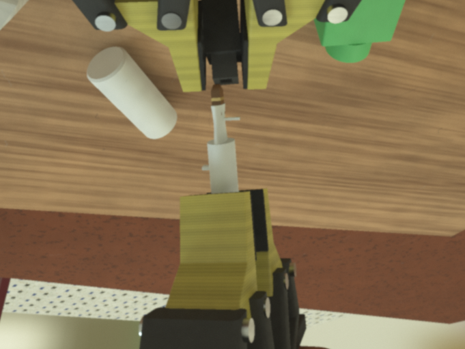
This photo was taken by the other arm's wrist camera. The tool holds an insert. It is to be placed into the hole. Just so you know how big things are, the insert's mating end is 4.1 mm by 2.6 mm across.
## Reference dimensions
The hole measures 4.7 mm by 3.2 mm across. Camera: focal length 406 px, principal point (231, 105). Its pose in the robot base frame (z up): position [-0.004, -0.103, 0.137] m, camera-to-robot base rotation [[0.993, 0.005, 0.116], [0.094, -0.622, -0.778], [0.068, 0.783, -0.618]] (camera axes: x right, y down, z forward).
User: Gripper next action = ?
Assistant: Tilt the insert's rear end 15° closer to the camera, pivoting on its tip. Turn it 11° clockwise, as seen from its rear end. Shift the insert 3 mm right and 1 mm closer to the camera. Then push it straight in.
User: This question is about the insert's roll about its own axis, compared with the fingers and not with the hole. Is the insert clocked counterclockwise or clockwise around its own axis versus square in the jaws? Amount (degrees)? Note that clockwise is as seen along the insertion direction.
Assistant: Can't tell exactly from this view: somewhere between 9° clockwise and 24° counterclockwise. A closer look or another angle would help.
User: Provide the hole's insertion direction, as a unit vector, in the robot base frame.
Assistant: [-0.06, 0.46, -0.89]
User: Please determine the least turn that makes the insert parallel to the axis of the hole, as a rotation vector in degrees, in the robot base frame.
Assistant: [-15, -2, 0]
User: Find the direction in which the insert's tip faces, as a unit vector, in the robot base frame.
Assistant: [-0.09, 0.68, -0.73]
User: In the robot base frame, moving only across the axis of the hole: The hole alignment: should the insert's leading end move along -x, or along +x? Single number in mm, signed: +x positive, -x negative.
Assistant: +3
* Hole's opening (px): (226, 81)
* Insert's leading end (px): (216, 84)
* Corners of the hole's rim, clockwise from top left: (219, 79), (231, 78), (232, 82), (221, 83)
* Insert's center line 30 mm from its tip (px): (224, 187)
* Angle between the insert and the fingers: 15°
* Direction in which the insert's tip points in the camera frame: [-0.08, -0.99, -0.08]
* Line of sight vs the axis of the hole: 76°
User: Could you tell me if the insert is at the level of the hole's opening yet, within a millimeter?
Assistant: Yes
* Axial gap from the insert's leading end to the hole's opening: 0 mm
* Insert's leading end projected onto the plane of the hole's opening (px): (216, 82)
